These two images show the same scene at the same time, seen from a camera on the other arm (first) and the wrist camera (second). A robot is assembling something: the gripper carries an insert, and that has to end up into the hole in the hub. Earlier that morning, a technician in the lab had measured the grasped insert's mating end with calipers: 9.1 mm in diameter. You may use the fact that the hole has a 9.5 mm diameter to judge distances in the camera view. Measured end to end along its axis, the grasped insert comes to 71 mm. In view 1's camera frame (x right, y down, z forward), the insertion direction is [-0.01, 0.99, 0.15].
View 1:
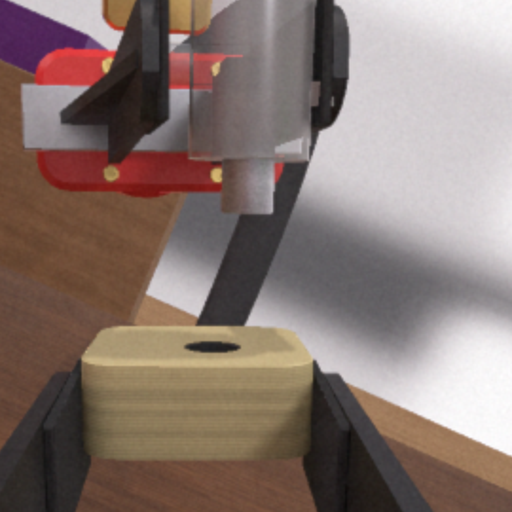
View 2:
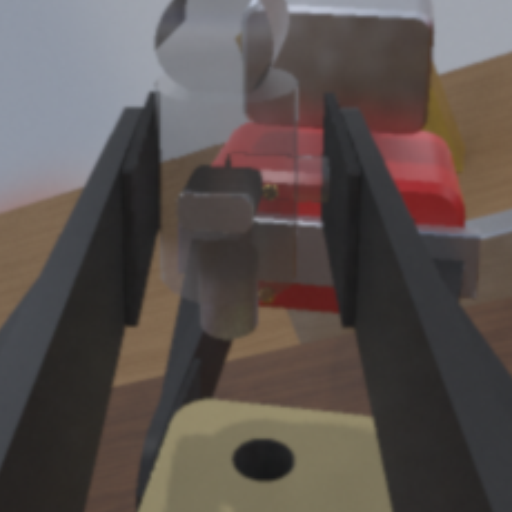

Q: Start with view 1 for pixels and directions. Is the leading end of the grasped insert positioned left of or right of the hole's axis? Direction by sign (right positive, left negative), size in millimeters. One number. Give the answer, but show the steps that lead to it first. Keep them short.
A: Tip at (246, 213), hole at (212, 346)
Gap along the axis ≈ 23.8 mm
Pushed straight in, it lands at (244, 347)
Its miss has a component of 32.1 px right
Scale that way ≈ 5.58 px/mm
Offset = 32.1 / 5.58 = 5.8 mm
So: 5.8
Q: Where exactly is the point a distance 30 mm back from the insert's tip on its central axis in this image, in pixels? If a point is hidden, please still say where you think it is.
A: (252, 34)
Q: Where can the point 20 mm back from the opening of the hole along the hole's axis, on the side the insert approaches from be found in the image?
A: (213, 235)
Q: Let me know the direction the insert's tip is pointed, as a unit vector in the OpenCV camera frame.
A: [-0.02, 0.99, 0.15]
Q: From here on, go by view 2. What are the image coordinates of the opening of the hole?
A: (263, 459)
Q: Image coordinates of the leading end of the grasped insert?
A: (229, 323)
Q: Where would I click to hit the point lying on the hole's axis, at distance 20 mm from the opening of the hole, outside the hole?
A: (265, 349)
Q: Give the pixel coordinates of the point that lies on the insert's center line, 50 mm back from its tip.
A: (225, 9)
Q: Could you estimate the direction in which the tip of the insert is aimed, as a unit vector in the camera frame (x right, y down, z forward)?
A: [0.01, 0.97, 0.25]
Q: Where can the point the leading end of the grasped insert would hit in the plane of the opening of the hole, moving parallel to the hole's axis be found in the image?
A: (228, 454)
